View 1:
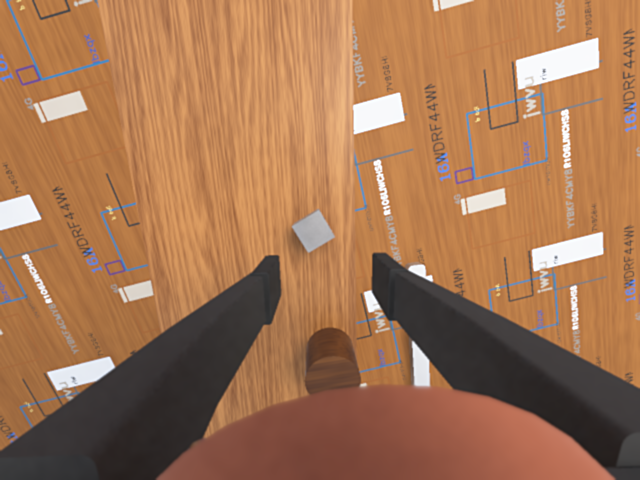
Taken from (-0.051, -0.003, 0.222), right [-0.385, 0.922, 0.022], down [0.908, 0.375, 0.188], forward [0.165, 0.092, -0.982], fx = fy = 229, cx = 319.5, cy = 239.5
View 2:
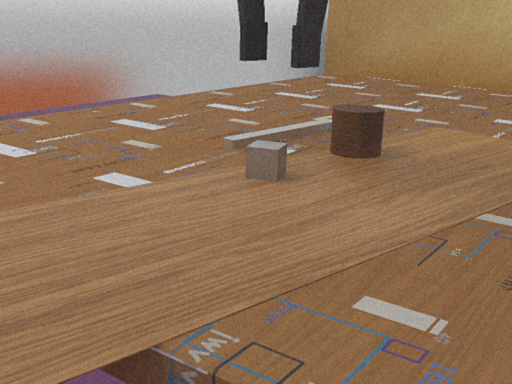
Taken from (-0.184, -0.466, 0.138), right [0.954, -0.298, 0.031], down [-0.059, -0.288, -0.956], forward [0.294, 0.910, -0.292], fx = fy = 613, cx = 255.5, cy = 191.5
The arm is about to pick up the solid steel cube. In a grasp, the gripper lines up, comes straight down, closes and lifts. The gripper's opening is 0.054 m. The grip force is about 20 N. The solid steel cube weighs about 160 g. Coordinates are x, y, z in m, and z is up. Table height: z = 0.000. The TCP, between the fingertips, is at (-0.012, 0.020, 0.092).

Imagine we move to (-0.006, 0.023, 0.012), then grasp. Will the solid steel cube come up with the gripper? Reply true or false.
false

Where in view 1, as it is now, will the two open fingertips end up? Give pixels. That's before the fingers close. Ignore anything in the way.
(293, 253) and (350, 251)

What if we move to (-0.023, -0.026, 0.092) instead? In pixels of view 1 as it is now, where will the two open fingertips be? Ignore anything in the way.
(210, 227) and (306, 225)

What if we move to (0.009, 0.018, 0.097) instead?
(263, 309) and (355, 306)

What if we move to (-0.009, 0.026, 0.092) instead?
(288, 283) and (378, 281)

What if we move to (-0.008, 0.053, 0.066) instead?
(326, 284) and (401, 282)

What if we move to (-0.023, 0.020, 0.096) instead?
(287, 259) and (381, 257)

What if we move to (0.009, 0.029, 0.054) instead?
(288, 286) and (358, 284)

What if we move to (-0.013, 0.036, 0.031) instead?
(308, 257) and (371, 255)

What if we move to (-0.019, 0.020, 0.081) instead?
(287, 260) and (372, 258)
